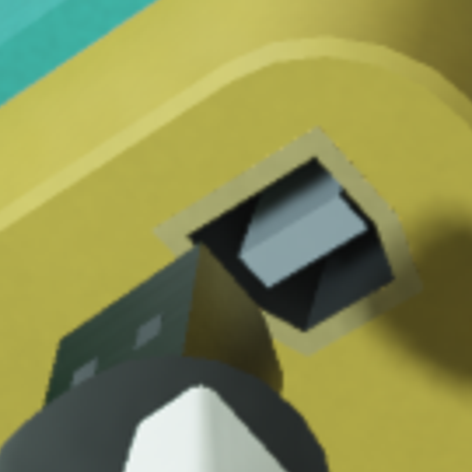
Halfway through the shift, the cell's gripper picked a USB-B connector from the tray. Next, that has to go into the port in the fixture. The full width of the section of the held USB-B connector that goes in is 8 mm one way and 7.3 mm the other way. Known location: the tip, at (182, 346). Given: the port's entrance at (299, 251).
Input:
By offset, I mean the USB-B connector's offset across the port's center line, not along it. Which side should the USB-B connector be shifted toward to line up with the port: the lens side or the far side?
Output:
the far side

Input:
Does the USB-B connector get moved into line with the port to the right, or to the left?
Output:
right

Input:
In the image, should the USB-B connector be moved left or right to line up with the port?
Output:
Right

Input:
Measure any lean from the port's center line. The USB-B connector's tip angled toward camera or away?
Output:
away

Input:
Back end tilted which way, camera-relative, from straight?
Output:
Toward the camera.

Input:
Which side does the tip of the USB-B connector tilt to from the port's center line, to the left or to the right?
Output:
Left
